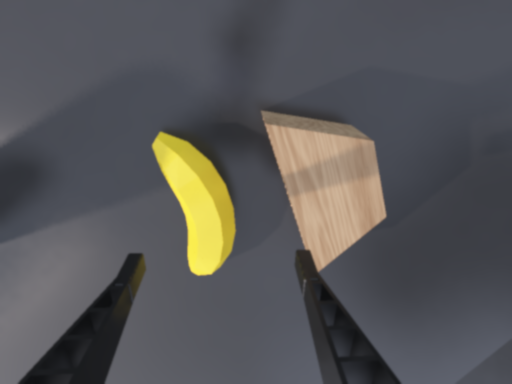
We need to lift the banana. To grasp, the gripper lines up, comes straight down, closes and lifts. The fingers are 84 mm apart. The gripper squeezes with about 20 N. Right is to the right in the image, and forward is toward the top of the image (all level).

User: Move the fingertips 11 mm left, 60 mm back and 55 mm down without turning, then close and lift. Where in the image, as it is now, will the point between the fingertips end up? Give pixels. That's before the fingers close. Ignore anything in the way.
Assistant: [213, 276]

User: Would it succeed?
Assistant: No
